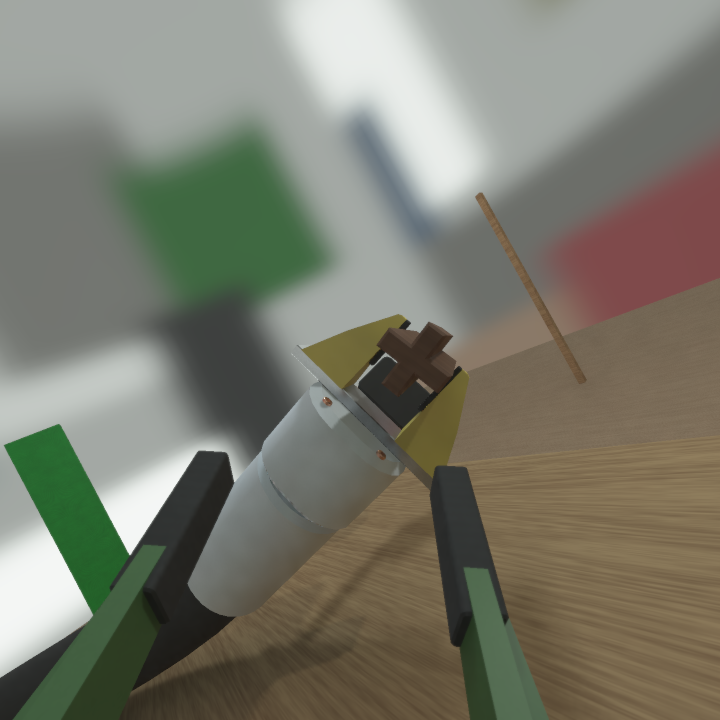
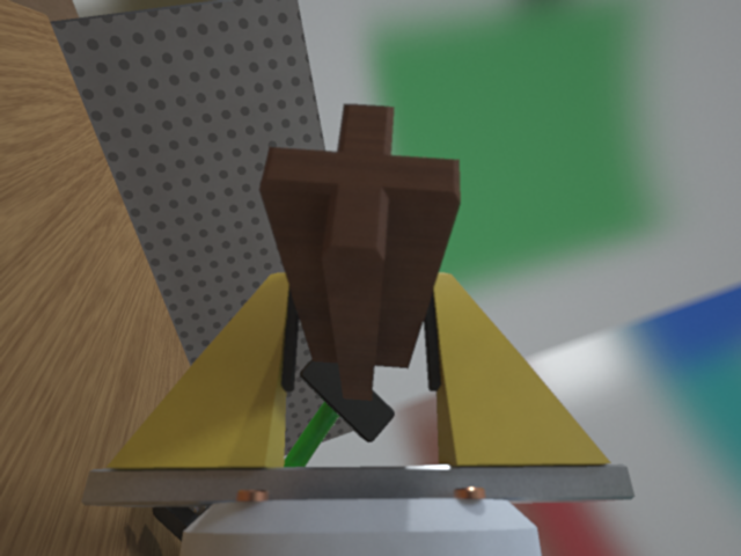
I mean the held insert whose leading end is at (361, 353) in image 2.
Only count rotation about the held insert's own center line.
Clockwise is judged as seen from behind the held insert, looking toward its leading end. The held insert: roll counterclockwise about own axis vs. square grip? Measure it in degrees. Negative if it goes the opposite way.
-5
